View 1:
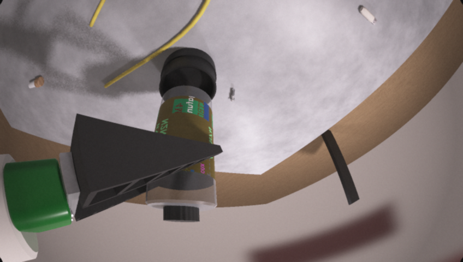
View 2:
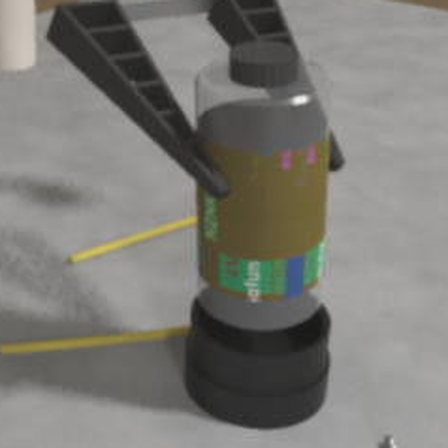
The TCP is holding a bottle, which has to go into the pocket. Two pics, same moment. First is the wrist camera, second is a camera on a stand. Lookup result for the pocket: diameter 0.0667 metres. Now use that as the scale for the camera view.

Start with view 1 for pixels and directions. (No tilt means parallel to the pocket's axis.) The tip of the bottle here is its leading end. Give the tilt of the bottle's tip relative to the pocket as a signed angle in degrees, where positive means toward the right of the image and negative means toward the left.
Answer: +2.8°

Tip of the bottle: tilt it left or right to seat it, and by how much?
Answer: Left by 2.8°

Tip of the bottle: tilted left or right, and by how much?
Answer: Right by 2.8°

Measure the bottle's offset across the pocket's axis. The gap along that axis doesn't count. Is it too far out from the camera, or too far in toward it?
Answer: Too far out from the camera, 8.6 mm.

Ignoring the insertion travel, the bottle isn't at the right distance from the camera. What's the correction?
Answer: Bring it closer to the camera.

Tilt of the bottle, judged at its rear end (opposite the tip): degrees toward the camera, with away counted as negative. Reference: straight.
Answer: -1.9°

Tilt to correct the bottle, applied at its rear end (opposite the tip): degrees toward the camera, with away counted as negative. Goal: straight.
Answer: 1.9°
